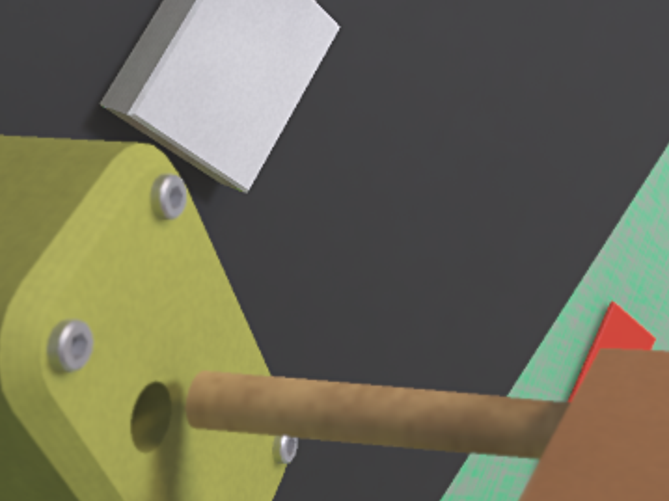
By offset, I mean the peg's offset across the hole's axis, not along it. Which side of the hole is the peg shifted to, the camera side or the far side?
The far side, 3 mm.
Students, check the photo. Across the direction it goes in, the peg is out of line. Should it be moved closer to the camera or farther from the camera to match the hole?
Closer
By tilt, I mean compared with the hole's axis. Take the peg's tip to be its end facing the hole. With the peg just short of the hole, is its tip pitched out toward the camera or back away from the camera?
Out toward the camera
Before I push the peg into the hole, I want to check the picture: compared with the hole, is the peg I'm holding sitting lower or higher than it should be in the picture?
higher
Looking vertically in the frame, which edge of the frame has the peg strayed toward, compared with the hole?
The top edge
